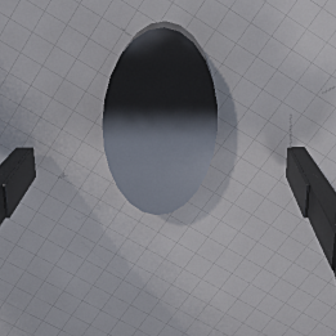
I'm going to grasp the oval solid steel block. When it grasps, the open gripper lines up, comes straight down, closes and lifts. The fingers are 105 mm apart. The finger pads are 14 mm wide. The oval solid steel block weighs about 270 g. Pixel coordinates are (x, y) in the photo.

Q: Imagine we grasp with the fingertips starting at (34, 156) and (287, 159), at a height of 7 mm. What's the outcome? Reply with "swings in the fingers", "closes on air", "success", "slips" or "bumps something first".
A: success
